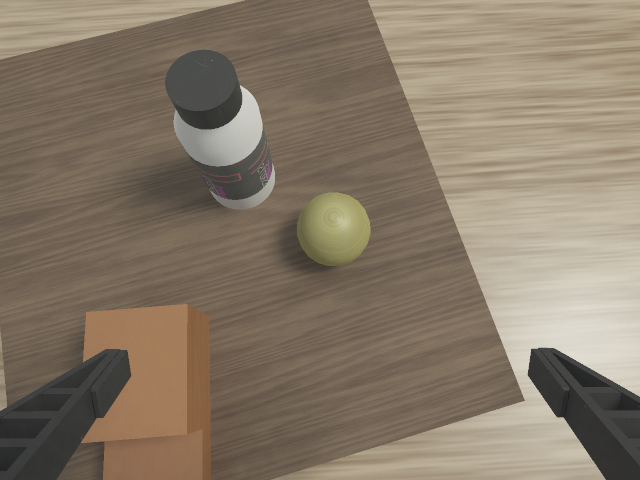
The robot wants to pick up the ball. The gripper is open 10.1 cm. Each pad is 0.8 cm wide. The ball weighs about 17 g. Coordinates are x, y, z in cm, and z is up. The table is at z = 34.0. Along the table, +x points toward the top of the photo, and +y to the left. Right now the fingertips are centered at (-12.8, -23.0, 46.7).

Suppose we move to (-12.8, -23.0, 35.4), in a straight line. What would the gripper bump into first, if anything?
The stepped plastic block

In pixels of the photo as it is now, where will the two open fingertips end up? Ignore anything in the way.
(223, 373) and (433, 372)

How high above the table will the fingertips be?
1.4 cm
